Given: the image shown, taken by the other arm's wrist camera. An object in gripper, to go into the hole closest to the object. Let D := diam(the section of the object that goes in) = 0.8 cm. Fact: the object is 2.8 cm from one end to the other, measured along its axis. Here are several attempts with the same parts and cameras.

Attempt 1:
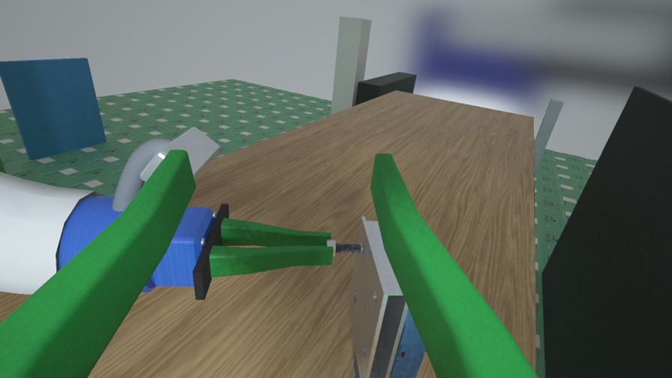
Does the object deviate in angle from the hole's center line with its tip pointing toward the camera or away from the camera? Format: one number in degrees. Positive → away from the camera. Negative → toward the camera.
0.0

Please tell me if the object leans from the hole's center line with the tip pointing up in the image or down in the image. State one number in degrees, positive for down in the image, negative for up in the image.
0.0

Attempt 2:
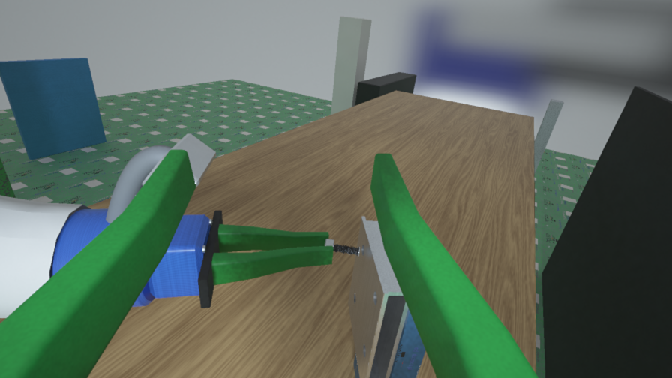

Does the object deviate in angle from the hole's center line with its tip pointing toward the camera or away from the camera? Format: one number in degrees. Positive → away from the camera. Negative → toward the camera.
-8.4

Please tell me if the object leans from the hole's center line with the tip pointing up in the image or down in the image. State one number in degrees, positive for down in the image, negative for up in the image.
7.0

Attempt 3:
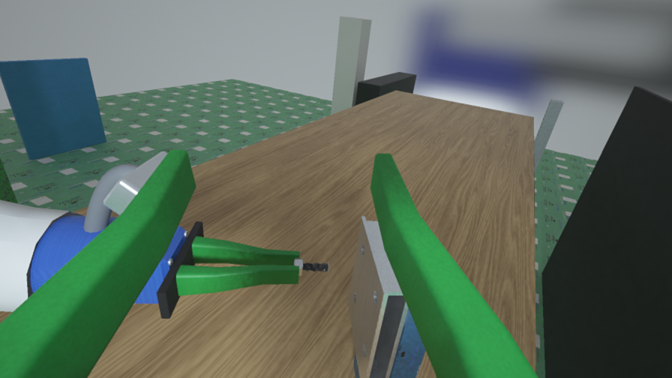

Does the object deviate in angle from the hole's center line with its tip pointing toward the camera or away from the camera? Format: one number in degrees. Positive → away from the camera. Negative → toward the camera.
-0.8

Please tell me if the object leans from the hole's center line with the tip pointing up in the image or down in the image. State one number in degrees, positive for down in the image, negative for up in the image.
0.6

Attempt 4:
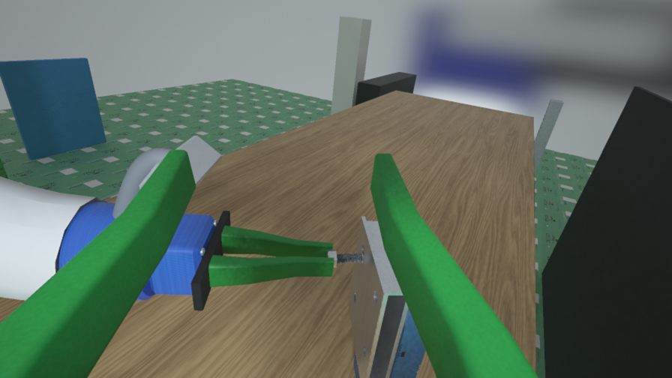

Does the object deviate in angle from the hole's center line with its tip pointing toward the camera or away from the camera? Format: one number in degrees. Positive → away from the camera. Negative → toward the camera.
1.5

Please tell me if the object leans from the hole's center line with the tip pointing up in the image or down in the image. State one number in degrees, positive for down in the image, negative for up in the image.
-2.4

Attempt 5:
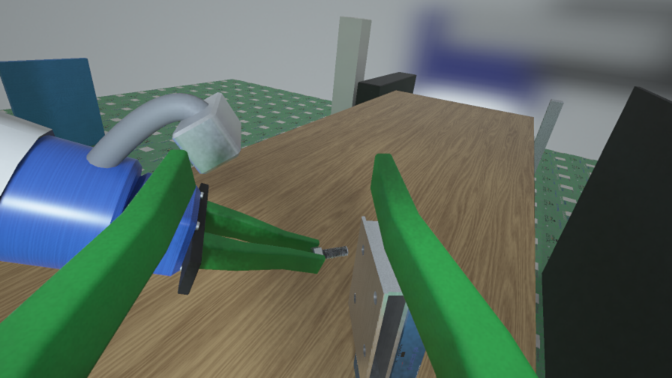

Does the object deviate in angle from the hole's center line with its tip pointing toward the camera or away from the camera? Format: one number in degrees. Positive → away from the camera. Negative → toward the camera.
12.0

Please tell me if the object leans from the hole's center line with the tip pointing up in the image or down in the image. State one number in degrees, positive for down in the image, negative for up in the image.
-10.0

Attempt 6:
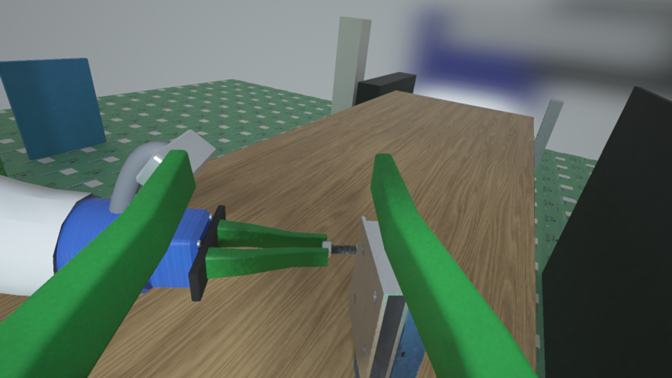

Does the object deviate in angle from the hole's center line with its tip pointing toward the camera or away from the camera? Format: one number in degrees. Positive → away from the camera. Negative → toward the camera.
0.0

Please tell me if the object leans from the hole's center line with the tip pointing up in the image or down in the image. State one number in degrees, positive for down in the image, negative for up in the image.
0.0

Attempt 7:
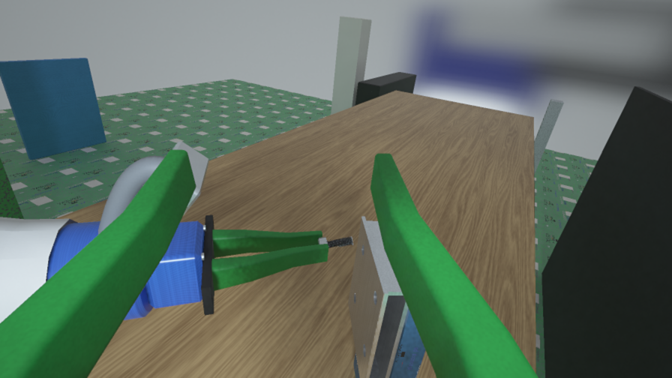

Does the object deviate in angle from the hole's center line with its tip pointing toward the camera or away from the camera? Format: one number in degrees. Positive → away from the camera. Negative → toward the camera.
-4.2

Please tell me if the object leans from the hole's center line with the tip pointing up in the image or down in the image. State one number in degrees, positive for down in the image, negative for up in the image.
-10.2
